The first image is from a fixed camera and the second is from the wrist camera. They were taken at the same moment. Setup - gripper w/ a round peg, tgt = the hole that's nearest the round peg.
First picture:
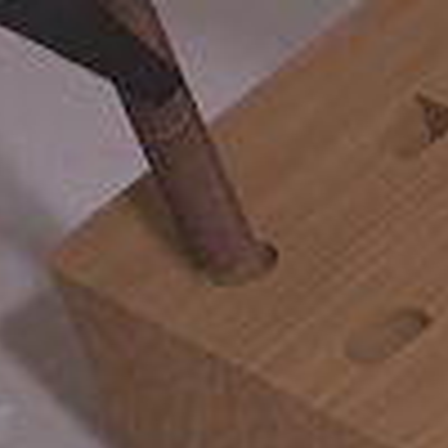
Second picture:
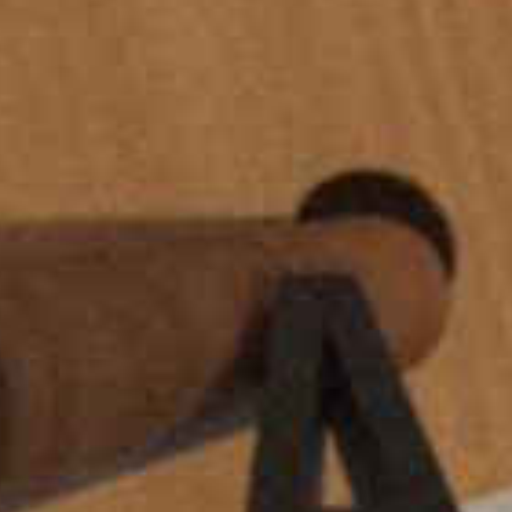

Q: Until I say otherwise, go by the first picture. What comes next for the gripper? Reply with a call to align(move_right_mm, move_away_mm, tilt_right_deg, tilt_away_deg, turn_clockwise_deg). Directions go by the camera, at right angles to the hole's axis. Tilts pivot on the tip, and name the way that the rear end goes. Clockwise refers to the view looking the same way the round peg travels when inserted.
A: align(2.1, 0.8, 3, -15, 0)
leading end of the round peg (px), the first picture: [223, 252]
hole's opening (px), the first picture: [242, 262]
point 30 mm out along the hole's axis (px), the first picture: [183, 103]
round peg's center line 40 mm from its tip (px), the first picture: [119, 13]
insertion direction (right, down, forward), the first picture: [0.39, 0.64, 0.66]
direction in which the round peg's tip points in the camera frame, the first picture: [0.44, 0.78, 0.45]
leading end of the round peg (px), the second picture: [368, 298]
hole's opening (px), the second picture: [364, 258]
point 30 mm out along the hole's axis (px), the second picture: [337, 293]
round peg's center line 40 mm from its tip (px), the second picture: [91, 365]
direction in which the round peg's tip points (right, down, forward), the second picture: [0.26, -0.04, 0.97]
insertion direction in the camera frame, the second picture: [0.00, -0.04, 1.00]
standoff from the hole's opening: 3.6 mm
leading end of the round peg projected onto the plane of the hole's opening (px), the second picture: [371, 294]
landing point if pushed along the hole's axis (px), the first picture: [230, 271]
